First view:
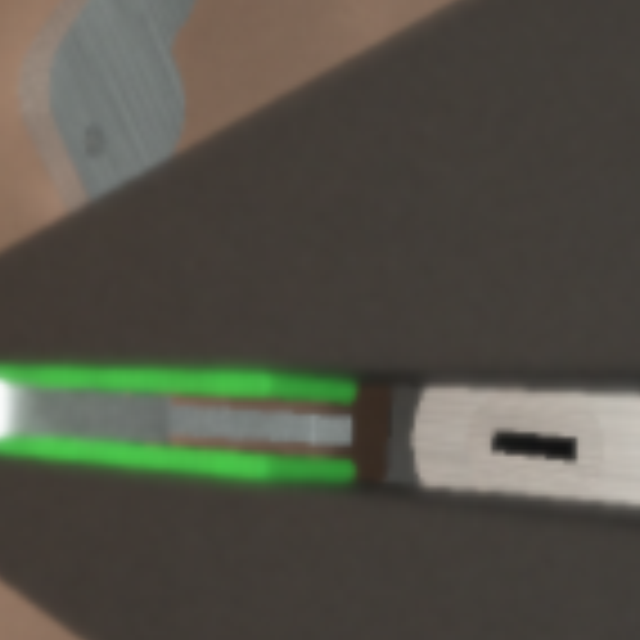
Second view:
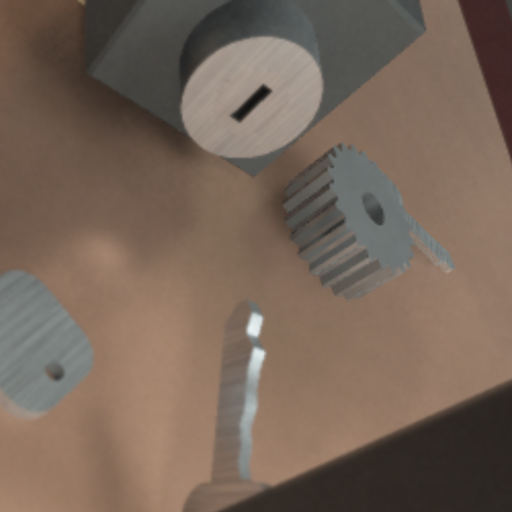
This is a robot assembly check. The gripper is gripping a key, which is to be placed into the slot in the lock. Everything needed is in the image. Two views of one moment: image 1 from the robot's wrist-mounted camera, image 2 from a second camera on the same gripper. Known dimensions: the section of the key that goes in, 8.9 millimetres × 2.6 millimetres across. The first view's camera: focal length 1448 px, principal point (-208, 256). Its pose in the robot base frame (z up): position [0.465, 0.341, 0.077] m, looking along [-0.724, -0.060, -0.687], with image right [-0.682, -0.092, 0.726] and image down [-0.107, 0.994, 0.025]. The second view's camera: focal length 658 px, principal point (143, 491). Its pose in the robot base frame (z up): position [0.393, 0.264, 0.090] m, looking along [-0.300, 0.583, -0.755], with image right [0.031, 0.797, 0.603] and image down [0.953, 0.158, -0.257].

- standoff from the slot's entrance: 42.9 mm
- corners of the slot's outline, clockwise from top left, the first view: (493, 429), (577, 437), (576, 462), (491, 452)
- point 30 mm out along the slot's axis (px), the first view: (441, 441)
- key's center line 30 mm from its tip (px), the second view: (233, 464)
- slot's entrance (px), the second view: (250, 103)
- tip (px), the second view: (247, 303)
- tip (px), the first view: (339, 430)
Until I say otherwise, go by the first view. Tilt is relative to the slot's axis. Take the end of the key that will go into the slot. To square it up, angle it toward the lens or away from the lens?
Away from the lens
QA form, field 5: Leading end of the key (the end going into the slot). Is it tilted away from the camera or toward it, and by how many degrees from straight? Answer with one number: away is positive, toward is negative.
-13°
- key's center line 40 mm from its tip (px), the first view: (38, 411)
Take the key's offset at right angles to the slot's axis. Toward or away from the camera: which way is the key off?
Away from the camera
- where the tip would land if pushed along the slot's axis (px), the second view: (231, 121)
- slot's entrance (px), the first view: (533, 445)
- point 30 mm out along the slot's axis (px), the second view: (263, 230)
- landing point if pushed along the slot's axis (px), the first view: (486, 437)
